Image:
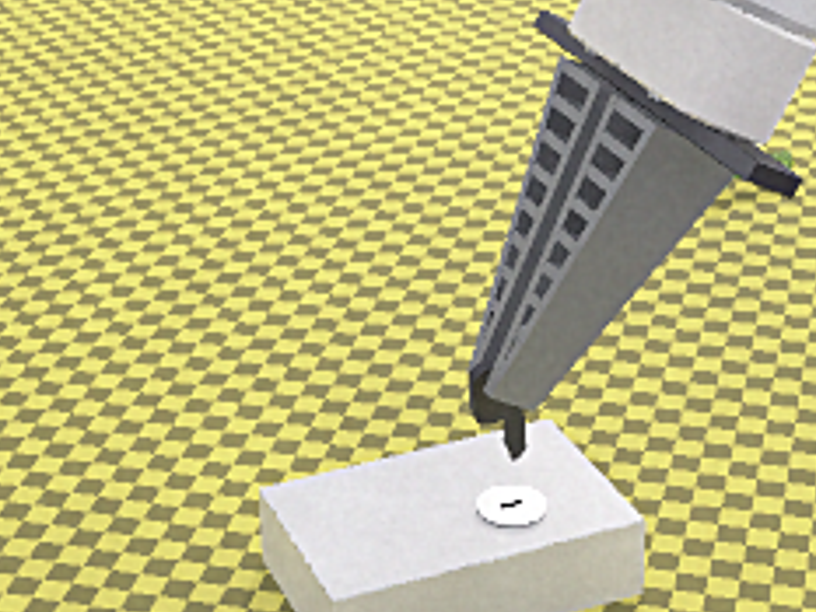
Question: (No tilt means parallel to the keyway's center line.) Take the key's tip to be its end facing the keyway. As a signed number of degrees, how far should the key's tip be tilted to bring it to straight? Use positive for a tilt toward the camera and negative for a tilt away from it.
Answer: +19°

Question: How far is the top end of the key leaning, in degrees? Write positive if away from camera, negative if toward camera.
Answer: -19°
